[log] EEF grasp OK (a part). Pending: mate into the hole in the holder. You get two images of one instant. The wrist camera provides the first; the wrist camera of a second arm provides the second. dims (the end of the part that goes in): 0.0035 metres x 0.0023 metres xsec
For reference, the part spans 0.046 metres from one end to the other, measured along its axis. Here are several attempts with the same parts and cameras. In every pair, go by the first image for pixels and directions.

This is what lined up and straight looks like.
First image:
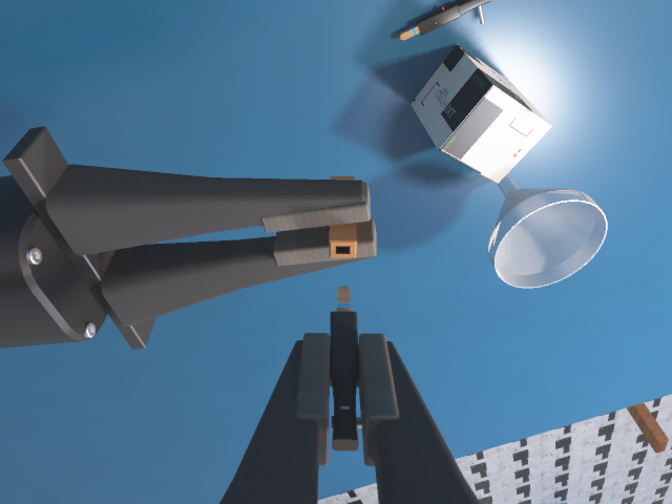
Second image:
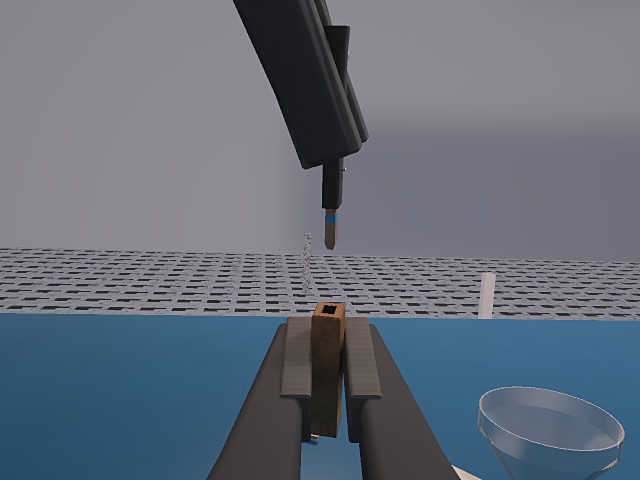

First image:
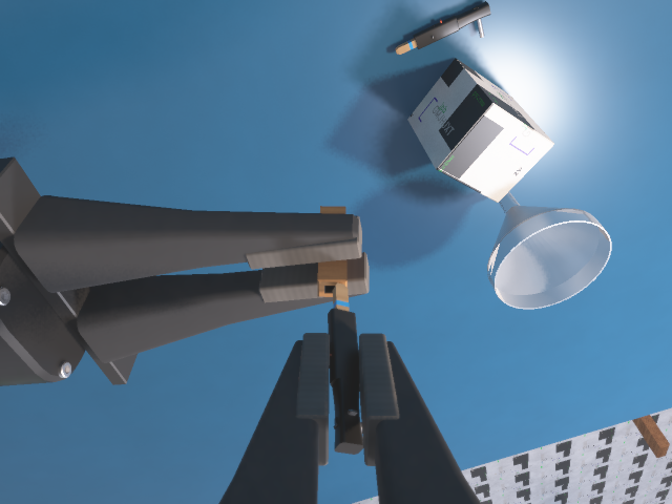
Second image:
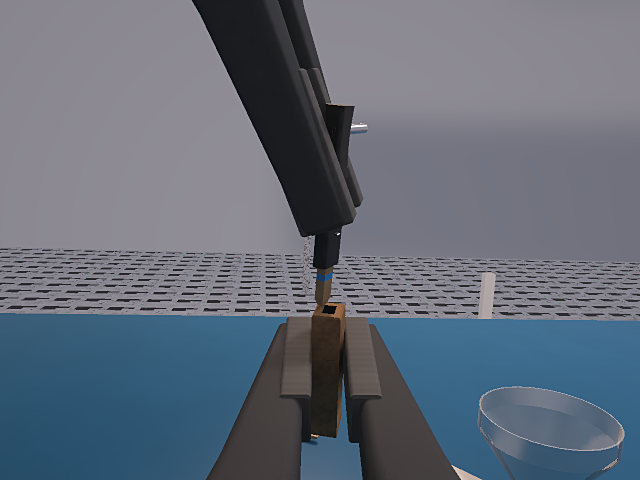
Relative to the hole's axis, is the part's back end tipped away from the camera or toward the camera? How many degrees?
Away, 3.3°
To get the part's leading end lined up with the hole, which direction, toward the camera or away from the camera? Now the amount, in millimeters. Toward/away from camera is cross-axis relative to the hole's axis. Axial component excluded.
Away, 2.1 mm
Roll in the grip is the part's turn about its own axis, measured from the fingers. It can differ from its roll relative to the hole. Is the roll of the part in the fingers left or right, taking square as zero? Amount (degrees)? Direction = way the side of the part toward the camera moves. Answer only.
Right, 21.5°
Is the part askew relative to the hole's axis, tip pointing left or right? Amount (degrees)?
Left, 2.2°
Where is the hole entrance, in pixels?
(332, 289)

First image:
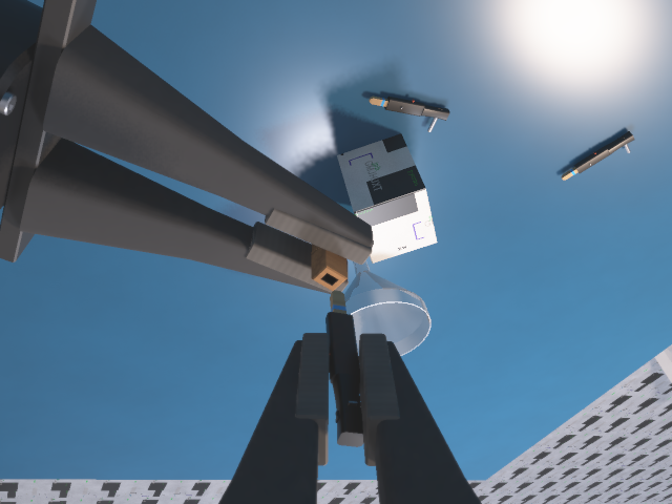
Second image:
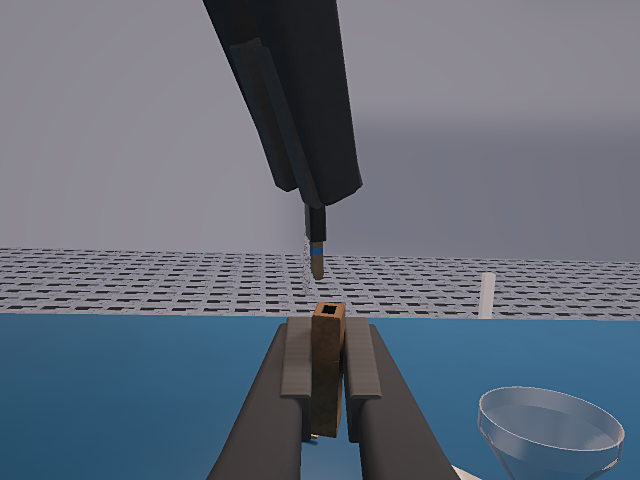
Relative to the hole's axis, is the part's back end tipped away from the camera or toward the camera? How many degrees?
Toward, 2.3°
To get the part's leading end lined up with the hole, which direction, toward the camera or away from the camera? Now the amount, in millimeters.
Away, 2.2 mm
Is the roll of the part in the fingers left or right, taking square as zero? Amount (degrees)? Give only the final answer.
Right, 15.1°
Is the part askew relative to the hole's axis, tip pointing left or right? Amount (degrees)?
Left, 2.2°
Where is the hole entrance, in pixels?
(329, 279)

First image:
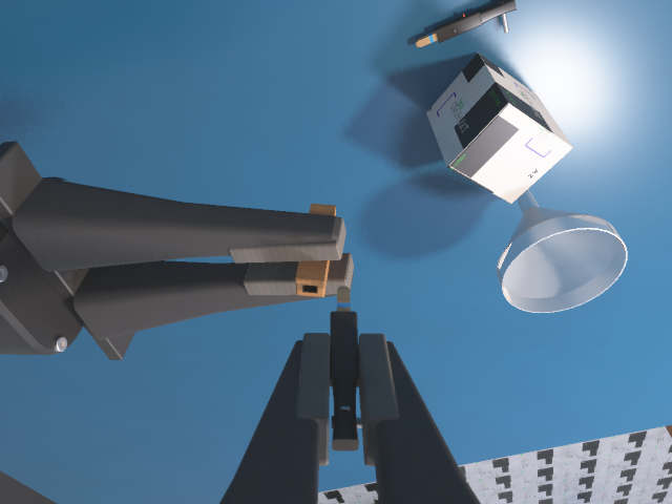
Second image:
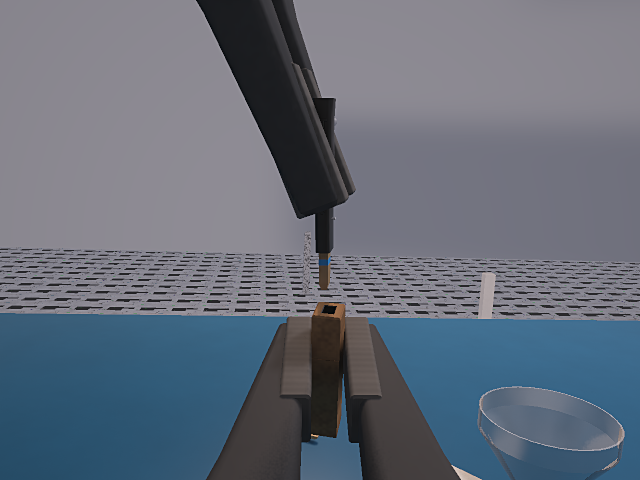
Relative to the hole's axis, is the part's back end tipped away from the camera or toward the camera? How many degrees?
Toward, 2.9°
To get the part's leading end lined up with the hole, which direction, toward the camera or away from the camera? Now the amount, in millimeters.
Away, 3.7 mm
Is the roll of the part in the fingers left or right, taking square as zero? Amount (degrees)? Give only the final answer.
0.0°
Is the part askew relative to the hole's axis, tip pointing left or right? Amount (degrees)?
Left, 5.4°
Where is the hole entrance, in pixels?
(309, 289)

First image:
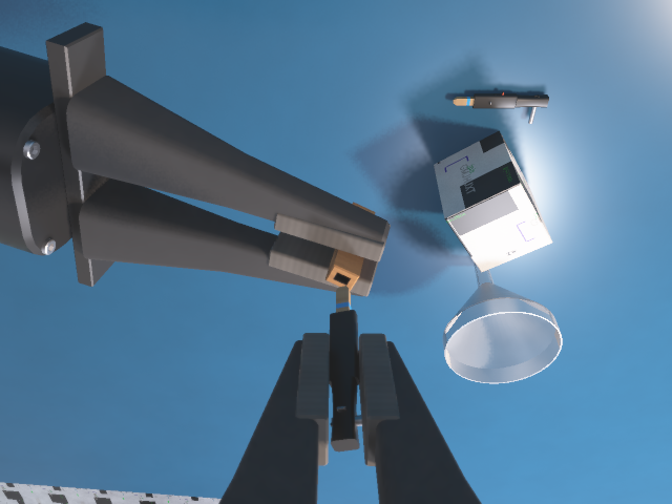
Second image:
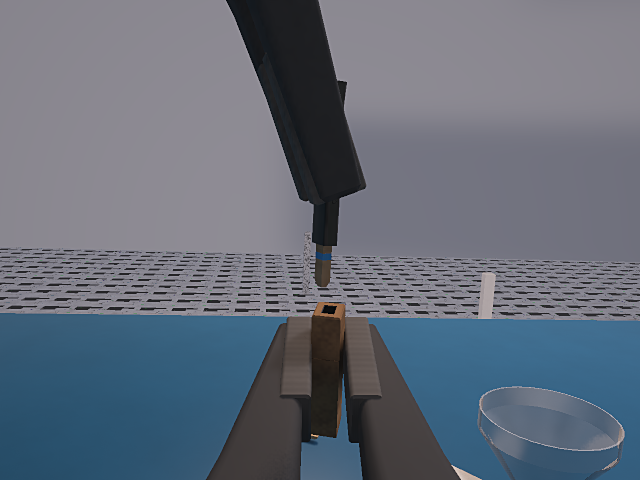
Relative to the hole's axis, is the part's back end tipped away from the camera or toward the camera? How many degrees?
Away, 2.2°
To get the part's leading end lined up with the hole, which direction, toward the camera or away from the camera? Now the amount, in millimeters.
Away, 1.8 mm
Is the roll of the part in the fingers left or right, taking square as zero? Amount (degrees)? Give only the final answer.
Left, 16.2°
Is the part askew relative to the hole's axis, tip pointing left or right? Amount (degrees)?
Left, 11.6°
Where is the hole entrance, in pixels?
(341, 278)

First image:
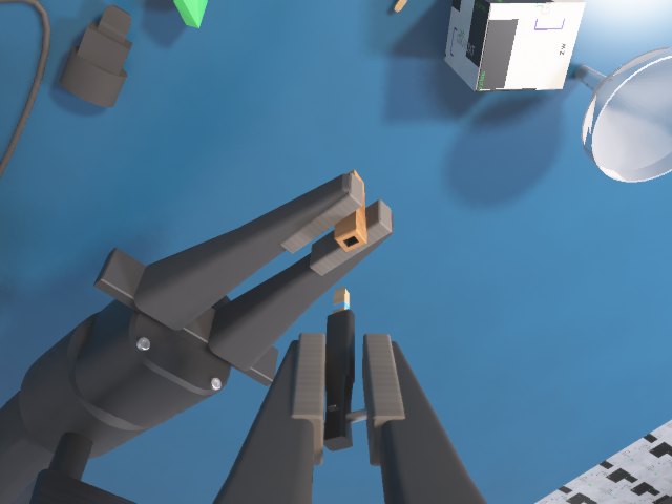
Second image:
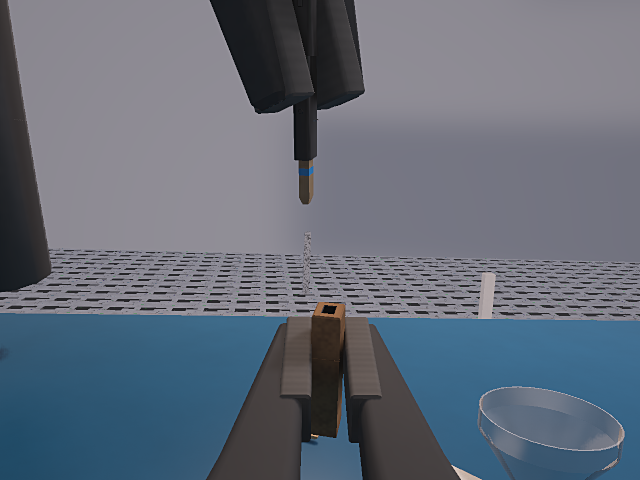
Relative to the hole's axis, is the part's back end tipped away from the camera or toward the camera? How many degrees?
Toward, 0.9°
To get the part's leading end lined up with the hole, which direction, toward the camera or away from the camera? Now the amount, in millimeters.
Away, 5.0 mm
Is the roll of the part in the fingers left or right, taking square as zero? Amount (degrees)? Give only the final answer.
Left, 29.4°
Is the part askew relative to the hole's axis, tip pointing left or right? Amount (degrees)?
Right, 1.1°
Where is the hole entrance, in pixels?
(350, 241)
